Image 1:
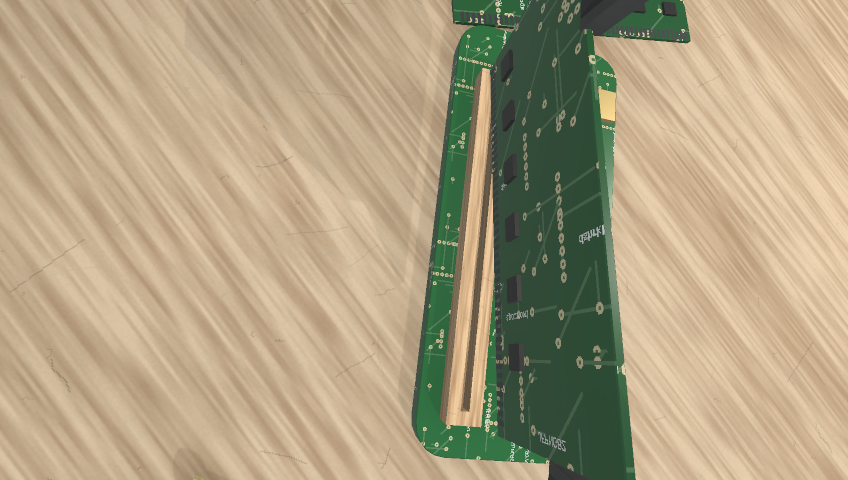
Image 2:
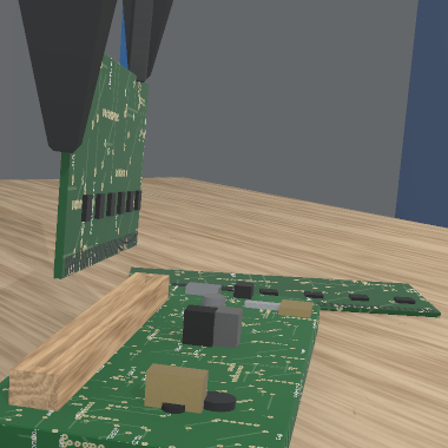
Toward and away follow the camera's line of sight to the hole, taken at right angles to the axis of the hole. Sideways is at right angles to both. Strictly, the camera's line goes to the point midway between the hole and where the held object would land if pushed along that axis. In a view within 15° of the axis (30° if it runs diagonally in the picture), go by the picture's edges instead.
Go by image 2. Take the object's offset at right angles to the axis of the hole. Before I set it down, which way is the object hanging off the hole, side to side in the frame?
Left
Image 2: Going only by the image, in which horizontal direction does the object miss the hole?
Leftward
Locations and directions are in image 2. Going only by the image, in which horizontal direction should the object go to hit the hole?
Rightward
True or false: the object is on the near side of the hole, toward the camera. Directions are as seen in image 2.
True
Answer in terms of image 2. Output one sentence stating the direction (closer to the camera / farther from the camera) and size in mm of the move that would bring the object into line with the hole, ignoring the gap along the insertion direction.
Move it 1.8 mm farther from the camera.
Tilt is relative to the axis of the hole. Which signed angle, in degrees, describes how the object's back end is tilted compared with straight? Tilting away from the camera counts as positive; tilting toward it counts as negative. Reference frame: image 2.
+5°
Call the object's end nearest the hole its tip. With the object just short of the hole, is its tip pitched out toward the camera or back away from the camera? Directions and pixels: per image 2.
Out toward the camera
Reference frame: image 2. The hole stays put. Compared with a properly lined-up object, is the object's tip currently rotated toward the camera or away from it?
The tip is rotated 5° toward the camera.
